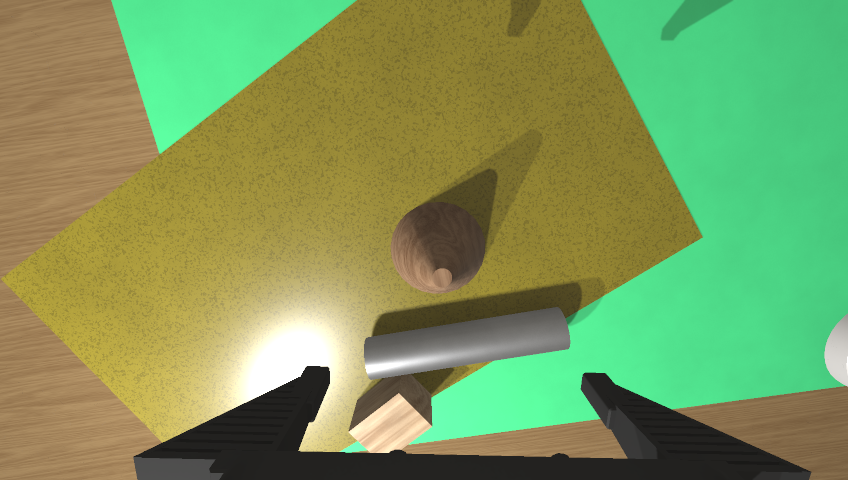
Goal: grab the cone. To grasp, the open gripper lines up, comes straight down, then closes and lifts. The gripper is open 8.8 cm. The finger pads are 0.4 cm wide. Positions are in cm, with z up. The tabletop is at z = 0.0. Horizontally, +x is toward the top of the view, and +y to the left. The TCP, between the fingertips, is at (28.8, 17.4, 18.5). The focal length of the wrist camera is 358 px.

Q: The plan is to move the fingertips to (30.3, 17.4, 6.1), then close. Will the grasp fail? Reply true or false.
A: true

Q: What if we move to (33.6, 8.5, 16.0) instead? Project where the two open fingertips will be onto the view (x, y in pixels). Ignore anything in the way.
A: (568, 226) and (794, 232)

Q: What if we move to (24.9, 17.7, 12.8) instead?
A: (357, 376) and (523, 380)
